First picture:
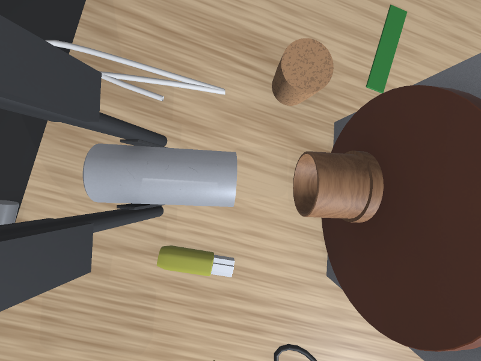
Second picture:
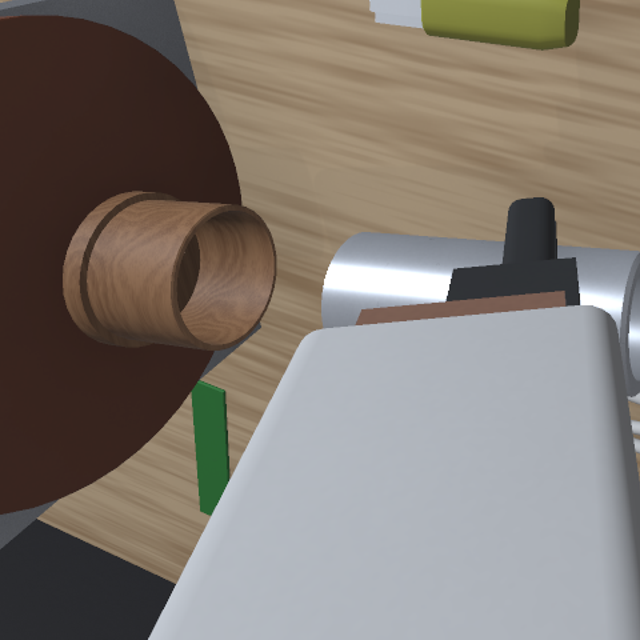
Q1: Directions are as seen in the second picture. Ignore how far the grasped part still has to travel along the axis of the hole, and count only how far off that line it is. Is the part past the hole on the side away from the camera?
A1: No
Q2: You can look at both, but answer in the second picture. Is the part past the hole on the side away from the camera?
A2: No
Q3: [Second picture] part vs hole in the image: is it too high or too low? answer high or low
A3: low
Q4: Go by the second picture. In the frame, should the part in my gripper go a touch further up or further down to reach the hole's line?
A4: up
